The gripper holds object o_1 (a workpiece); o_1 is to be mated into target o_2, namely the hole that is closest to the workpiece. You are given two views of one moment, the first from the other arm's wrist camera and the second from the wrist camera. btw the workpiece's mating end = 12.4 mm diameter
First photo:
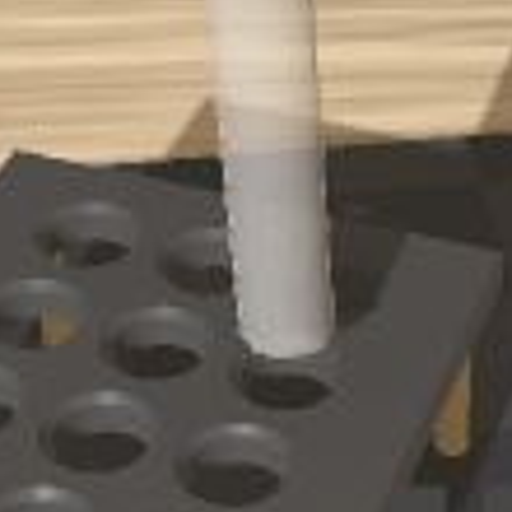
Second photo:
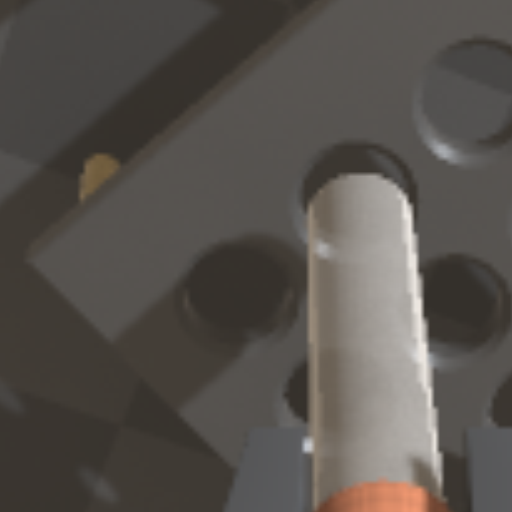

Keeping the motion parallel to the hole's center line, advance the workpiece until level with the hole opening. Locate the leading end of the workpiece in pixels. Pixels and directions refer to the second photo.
[355, 196]
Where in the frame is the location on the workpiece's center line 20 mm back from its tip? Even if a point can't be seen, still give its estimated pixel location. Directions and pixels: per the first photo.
[276, 198]
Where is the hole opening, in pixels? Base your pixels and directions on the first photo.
[286, 371]
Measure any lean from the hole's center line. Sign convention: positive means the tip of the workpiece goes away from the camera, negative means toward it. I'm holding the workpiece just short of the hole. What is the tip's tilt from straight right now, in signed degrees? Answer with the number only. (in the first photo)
-7
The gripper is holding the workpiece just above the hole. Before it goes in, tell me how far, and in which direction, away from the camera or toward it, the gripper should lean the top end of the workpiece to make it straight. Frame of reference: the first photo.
7 degrees, toward the camera
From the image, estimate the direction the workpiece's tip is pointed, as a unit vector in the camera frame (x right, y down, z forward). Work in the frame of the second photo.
[-0.04, -0.60, 0.80]
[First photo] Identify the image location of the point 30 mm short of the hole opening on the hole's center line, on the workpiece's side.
[276, 186]
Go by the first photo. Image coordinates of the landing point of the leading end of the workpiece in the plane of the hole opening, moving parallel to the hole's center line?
[289, 375]
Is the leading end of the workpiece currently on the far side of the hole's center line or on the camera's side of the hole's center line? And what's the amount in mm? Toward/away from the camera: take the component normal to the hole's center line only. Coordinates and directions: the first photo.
0.8 mm to the camera's side
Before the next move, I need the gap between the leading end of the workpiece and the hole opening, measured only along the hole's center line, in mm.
7.1
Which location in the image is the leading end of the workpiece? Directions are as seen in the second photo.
[359, 217]
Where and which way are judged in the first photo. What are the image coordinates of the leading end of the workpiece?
[287, 334]
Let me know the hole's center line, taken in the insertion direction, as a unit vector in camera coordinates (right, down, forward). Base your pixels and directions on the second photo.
[-0.08, -0.50, 0.86]
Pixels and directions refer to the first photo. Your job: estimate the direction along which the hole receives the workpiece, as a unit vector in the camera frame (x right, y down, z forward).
[-0.03, 0.67, 0.74]
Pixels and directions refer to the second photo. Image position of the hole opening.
[354, 203]
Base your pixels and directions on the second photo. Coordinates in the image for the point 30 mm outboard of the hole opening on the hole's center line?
[373, 298]
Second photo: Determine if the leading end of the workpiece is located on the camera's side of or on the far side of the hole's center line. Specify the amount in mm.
0.8 mm to the camera's side
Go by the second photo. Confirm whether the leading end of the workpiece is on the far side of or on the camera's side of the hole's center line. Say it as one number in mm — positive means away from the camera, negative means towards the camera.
-0.8
